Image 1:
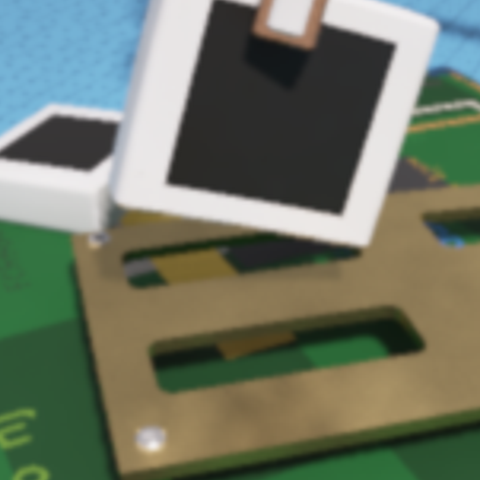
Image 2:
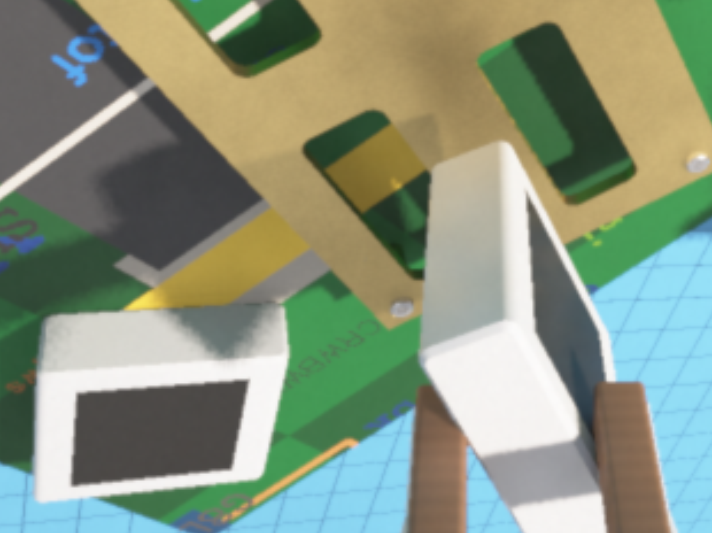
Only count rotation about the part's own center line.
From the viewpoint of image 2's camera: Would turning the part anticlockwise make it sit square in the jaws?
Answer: no
